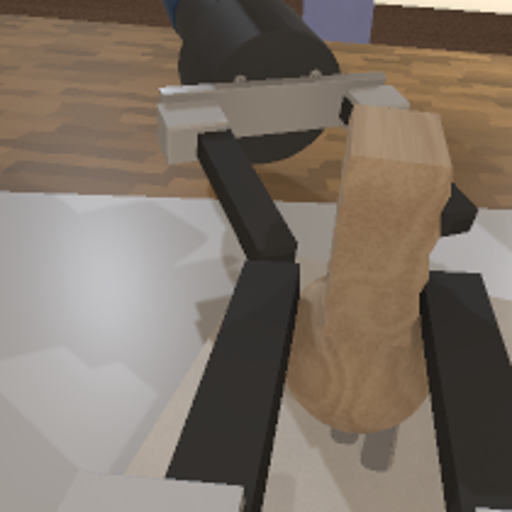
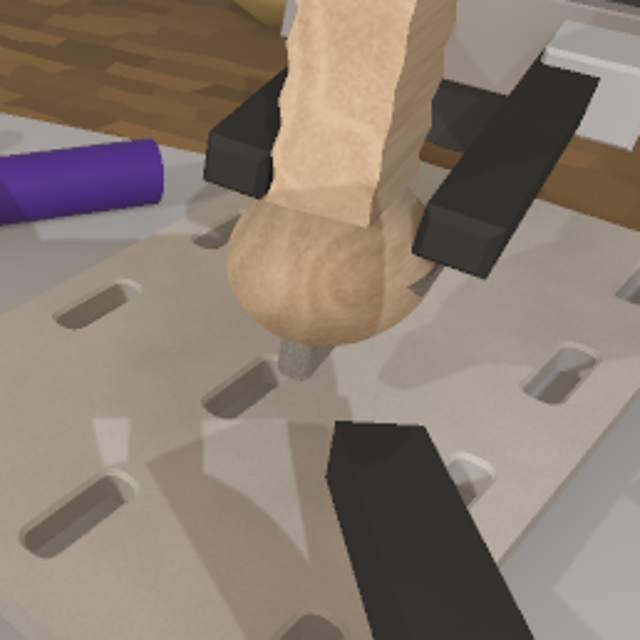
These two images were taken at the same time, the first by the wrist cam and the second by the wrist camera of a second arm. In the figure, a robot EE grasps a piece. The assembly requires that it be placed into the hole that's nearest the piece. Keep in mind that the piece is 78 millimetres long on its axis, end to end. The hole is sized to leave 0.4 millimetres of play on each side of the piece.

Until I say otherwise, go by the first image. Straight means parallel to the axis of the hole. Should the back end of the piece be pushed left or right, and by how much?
Left, 2°

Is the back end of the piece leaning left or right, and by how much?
Right, 2°

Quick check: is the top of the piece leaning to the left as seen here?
No.

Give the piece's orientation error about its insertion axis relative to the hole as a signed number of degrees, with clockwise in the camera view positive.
-10°

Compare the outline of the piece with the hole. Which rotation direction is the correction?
Clockwise

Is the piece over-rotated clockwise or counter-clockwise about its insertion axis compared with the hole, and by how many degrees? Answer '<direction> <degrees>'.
counter-clockwise 10

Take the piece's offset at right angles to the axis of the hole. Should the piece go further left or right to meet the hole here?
right

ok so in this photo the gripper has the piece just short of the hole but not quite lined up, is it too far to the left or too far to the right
too far to the left

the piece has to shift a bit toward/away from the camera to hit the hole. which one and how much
away, 5 mm

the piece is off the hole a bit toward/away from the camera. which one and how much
toward, 5 mm

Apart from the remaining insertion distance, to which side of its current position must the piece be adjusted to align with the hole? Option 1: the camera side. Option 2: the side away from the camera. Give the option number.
2
